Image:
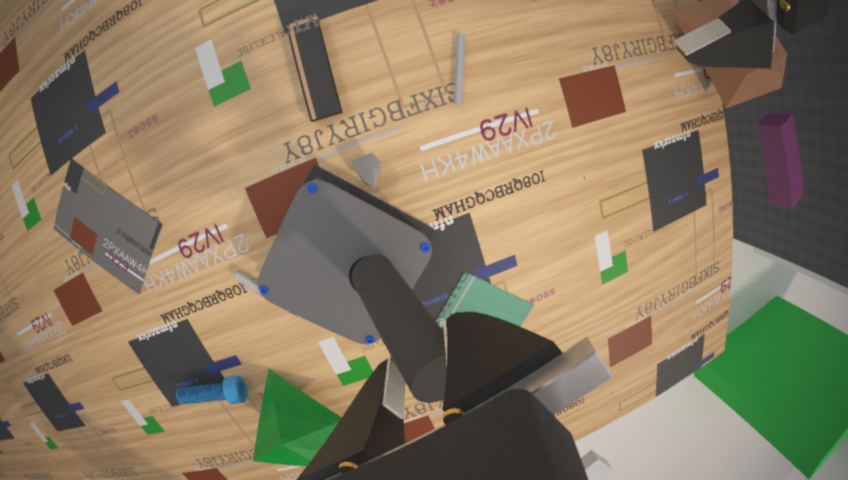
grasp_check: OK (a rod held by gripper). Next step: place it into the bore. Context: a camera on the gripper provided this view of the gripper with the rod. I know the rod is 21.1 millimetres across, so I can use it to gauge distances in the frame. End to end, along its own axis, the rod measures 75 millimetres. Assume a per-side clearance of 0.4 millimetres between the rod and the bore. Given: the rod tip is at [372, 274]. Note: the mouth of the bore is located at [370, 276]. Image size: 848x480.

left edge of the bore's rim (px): [348, 277]
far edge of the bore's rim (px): [371, 296]
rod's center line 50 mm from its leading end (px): [411, 335]
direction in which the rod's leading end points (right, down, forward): [-0.40, -0.38, 0.83]
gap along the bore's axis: 4.6 mm
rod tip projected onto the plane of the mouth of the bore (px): [372, 270]
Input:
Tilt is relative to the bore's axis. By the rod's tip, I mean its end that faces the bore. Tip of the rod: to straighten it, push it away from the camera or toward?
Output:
Away
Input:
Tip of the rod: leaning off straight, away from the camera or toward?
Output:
Toward
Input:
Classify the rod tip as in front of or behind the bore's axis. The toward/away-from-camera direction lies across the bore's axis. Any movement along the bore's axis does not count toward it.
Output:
in front
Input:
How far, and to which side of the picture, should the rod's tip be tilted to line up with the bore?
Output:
15.3° to the right
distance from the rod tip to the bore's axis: 3.1 mm
